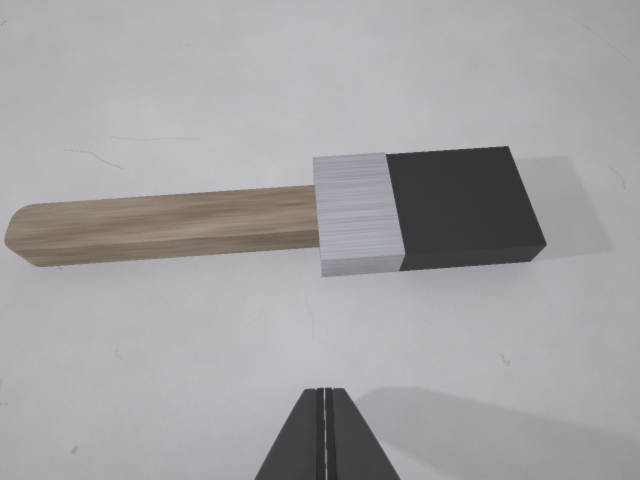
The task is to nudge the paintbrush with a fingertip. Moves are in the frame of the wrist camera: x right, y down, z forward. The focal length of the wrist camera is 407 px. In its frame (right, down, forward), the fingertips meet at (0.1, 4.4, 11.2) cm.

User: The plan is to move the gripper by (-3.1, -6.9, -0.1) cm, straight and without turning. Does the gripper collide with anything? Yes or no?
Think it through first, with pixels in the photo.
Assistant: Path of the gripper's tip: (324, 400) to (208, 148)
Height above the table: 0.6 cm to 4.1 cm
Nothing is in the way.
Answer: No
